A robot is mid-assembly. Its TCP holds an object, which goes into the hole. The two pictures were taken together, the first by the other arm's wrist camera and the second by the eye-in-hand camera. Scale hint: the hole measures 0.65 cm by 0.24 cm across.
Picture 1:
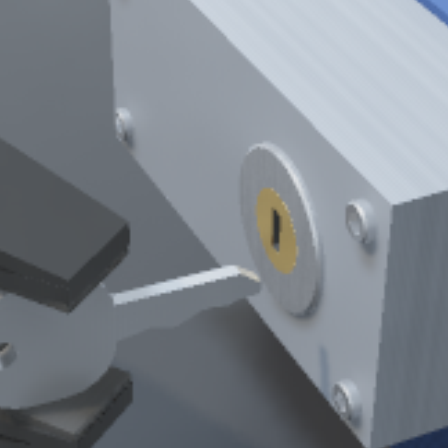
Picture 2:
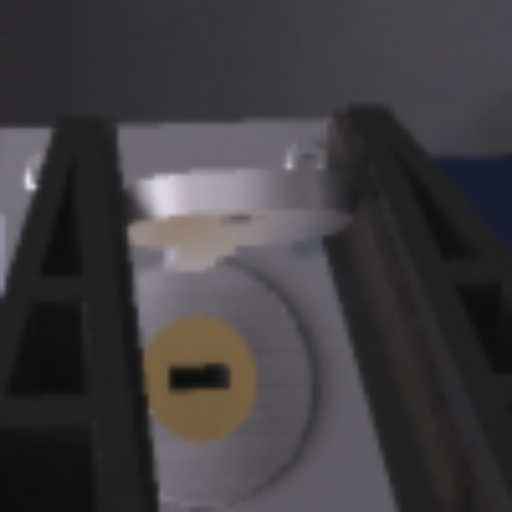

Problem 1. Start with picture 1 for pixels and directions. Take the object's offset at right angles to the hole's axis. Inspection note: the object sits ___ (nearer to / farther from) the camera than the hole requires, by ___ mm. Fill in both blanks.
Nearer to, 9 mm
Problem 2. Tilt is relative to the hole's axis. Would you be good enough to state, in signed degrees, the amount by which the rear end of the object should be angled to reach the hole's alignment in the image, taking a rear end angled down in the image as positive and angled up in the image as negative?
+2°
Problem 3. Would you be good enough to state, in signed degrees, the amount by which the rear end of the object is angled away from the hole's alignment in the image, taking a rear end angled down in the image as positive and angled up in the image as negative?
-2°
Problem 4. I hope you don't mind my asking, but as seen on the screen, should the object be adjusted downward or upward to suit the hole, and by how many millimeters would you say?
Upward, 6 mm
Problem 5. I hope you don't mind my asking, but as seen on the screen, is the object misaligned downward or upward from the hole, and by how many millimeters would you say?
Downward, 6 mm
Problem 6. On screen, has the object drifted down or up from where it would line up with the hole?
Down
